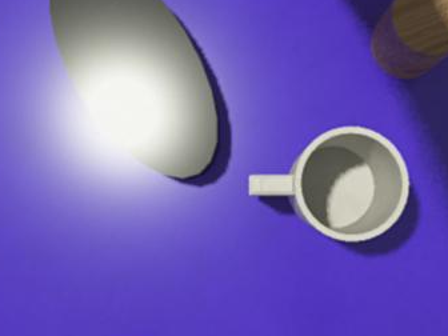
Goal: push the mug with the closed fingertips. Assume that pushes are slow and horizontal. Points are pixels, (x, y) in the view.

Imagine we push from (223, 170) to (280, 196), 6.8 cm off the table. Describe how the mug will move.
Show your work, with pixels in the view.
In the view, it goes mostly right.
The center of mass is at (330, 185). Projected to the push's height, it's at (334, 184).
The push's line passes below the center of mass.
Pushing right, below the center of mass, turns it counterclockwise.
Answer: It slides, and turns counterclockwise by about 15° (seen from above).
